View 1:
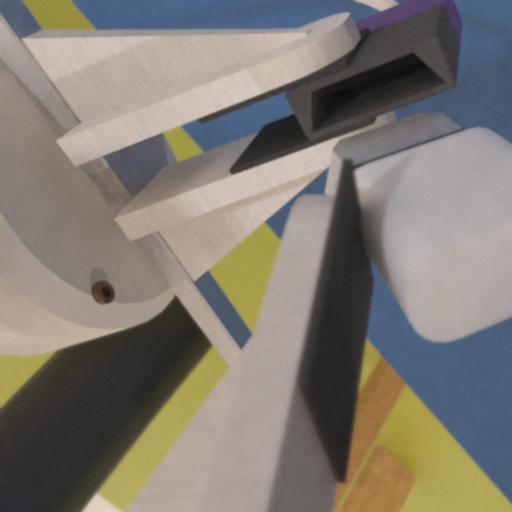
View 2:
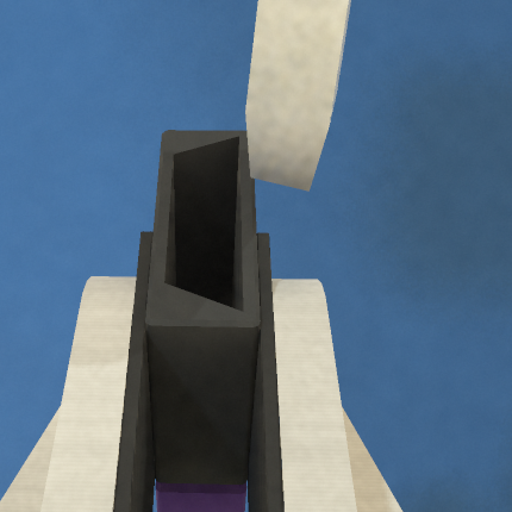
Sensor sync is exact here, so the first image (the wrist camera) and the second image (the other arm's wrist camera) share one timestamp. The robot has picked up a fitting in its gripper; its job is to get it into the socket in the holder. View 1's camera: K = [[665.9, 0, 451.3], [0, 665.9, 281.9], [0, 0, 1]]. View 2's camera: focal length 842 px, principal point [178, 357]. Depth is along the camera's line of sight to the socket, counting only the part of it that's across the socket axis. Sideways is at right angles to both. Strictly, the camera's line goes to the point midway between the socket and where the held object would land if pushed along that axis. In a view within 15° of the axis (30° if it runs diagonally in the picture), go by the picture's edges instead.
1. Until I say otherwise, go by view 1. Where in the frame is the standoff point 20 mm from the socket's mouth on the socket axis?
[351, 132]

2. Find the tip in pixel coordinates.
[383, 139]

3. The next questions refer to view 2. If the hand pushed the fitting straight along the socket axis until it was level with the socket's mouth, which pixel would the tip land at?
[282, 214]

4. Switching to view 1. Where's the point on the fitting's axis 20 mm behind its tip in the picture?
[421, 177]

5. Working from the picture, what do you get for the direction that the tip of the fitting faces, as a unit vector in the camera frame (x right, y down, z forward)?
[-0.37, -0.46, 0.80]

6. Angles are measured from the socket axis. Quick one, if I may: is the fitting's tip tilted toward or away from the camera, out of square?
Away

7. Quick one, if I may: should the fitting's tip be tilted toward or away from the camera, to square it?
Toward

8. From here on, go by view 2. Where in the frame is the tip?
[287, 165]

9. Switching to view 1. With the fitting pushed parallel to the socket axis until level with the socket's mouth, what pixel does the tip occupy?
[387, 128]

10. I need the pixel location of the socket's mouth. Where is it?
[369, 90]

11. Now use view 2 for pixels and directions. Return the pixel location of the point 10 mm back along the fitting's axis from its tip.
[303, 50]

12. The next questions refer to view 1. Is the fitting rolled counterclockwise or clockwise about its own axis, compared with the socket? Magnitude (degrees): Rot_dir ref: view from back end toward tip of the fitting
10° clockwise

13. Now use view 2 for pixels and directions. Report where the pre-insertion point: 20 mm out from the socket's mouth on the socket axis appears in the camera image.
[207, 11]

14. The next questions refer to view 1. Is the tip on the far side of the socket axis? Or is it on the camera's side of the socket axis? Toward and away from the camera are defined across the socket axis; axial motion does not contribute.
Far side

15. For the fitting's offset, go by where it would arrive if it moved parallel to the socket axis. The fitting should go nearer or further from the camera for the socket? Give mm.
Nearer, 5 mm.

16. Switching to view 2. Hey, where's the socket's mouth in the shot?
[205, 213]

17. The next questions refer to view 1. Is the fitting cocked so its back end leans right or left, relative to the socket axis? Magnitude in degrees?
20° right

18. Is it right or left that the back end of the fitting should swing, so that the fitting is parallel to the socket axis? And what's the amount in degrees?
20° left

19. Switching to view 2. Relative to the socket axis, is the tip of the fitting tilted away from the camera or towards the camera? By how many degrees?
24° towards
